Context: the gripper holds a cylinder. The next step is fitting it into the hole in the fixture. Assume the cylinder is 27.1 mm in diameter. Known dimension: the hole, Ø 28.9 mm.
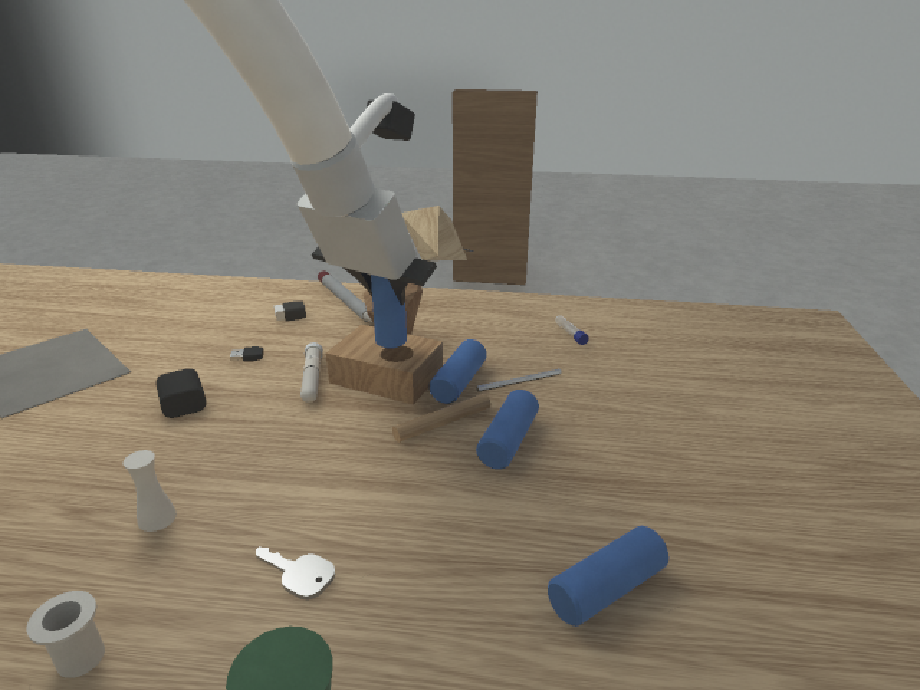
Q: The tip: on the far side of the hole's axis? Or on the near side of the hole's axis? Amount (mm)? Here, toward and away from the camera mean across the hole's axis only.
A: Hard to tell from this view: somewhere between 1 mm to the far side and 13 mm to the far side. I'd look again from closer, or from another side.
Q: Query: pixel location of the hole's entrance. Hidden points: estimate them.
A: [396, 353]
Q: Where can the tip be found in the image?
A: [391, 342]
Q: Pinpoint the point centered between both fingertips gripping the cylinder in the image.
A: [389, 299]
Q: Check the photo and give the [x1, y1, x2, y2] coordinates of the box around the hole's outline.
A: [380, 345, 413, 361]
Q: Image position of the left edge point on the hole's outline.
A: [380, 354]
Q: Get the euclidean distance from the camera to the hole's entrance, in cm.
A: 54.5 cm
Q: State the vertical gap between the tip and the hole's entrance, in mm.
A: 10
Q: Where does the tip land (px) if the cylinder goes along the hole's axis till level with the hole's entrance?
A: [391, 351]
